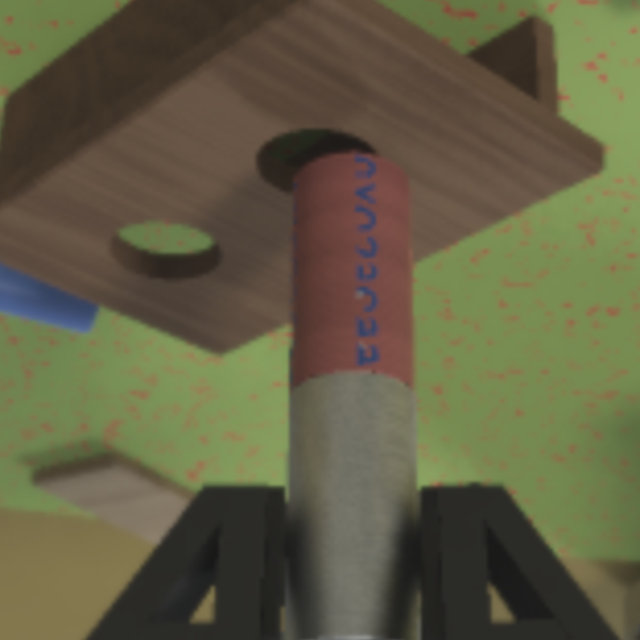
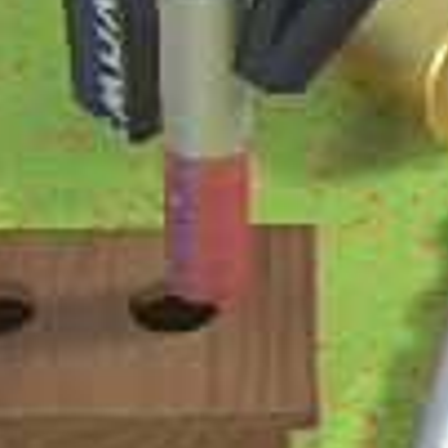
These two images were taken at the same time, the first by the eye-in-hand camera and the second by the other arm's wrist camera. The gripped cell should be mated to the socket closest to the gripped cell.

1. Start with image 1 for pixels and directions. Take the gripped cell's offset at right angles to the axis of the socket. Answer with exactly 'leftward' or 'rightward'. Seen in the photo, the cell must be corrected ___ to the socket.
leftward
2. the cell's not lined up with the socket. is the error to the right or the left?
to the right
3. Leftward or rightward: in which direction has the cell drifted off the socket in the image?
Rightward
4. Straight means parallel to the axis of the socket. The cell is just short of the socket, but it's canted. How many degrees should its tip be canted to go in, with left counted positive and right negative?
-2°
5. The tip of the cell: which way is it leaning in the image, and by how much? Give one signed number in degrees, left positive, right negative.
2°
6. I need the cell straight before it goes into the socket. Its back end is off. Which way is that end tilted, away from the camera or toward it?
Toward the camera.
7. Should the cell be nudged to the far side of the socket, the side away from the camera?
Yes
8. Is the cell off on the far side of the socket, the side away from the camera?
No
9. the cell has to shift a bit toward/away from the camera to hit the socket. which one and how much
away, 3.2 mm
